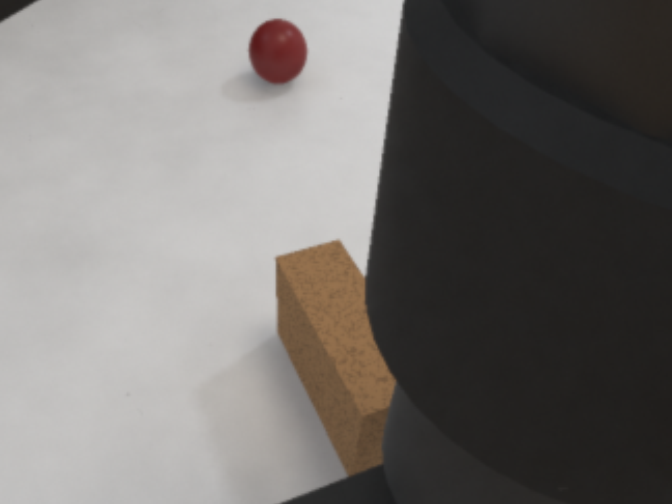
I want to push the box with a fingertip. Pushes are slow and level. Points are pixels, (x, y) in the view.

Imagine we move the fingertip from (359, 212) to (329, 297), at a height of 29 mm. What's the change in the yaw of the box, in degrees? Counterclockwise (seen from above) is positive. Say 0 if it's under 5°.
11
